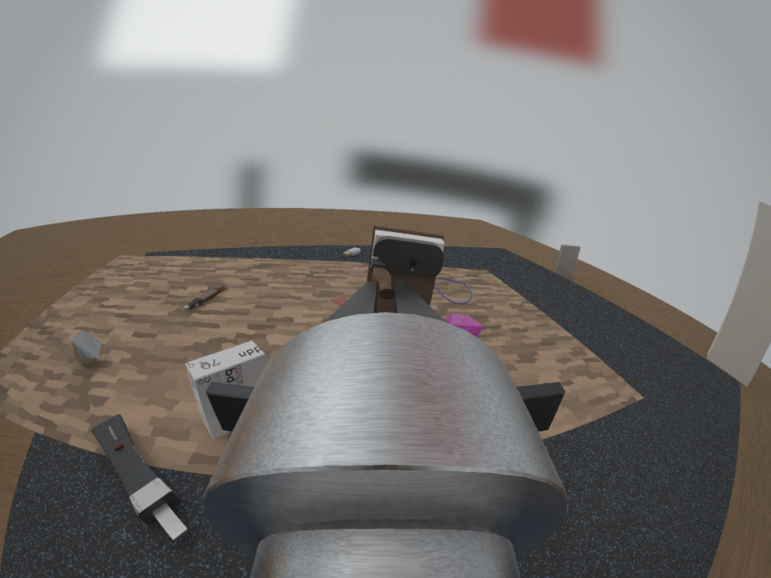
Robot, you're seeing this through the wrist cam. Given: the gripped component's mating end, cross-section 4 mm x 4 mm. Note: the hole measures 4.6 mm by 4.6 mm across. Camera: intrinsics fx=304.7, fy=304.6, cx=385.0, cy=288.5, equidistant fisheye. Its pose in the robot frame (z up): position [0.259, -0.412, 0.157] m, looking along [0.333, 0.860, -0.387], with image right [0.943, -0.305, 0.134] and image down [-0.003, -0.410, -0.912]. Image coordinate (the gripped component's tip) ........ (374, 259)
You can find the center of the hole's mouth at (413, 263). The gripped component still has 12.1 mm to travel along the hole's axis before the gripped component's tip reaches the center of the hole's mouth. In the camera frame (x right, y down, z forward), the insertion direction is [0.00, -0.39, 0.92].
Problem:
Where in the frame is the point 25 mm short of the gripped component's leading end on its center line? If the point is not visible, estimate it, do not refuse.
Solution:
(378, 270)
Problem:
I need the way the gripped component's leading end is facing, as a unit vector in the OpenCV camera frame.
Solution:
[-0.14, -0.40, 0.90]
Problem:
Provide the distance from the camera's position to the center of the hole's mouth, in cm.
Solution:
25.0 cm
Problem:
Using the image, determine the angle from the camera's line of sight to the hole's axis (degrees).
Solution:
19
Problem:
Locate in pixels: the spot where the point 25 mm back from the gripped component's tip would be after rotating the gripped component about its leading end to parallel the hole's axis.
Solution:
(373, 269)
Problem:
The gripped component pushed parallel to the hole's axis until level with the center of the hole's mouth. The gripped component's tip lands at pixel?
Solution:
(375, 254)
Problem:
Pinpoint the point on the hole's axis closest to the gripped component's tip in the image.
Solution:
(414, 268)
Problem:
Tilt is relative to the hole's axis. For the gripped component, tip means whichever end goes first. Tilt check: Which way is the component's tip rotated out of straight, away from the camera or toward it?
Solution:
The tip is rotated 2° toward the camera.
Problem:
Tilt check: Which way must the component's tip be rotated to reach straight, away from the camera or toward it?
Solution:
The tip must be rotated 2° away from the camera.
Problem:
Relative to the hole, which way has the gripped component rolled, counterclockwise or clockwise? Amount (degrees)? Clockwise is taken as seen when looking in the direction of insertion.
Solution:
Hard to tell from this view: probably between 42° clockwise and 8° counterclockwise. A closer look or another angle would help.
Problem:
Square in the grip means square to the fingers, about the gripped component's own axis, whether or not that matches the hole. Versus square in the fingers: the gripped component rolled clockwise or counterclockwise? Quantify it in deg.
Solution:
Unclear from this view: somewhere between 45° clockwise and 5° counterclockwise. I'd look again from closer, or from another side.
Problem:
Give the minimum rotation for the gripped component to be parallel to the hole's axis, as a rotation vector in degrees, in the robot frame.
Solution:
[0, 0, -8]
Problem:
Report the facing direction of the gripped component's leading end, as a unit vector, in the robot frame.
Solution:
[0.17, 0.99, 0.00]
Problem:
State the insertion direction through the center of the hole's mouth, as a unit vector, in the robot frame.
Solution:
[0.31, 0.95, 0.00]
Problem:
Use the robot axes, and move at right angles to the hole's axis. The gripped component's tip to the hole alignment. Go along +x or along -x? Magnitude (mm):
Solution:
31 mm +x
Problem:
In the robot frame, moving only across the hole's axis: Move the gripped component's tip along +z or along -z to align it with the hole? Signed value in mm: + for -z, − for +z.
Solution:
3
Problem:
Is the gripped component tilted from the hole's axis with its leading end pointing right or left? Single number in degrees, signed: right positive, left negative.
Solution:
-8
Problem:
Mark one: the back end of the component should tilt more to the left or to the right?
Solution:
left
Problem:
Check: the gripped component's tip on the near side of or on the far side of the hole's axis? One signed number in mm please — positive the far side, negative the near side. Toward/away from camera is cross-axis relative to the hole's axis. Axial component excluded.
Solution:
-11
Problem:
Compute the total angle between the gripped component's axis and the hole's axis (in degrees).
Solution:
8
